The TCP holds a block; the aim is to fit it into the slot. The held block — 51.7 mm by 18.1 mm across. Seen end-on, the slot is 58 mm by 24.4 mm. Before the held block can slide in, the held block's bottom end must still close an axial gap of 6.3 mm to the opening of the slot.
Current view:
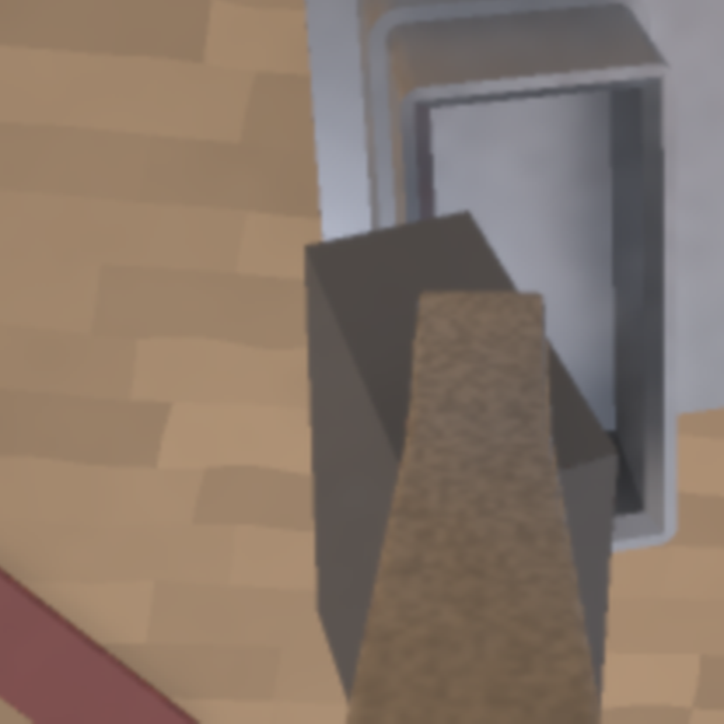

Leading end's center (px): (389, 418)
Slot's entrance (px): (547, 331)
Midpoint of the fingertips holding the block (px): (476, 577)
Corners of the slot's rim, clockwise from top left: (432, 115), (646, 93), (649, 522), (454, 553)
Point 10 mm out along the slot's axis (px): (563, 379)
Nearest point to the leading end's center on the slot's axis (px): (557, 361)
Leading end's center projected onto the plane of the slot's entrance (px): (385, 385)
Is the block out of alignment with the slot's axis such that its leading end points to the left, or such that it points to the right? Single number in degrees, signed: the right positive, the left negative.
-10
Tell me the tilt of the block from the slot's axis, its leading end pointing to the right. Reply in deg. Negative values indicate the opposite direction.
-10
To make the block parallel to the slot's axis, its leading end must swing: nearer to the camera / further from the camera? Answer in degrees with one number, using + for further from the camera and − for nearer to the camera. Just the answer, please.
10
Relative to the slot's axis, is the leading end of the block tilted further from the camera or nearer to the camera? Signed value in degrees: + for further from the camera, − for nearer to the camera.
-10
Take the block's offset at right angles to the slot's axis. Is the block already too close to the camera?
No
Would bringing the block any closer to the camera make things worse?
No
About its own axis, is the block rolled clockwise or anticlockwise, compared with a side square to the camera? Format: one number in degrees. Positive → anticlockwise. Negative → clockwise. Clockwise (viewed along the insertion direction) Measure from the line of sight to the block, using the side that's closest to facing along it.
-17
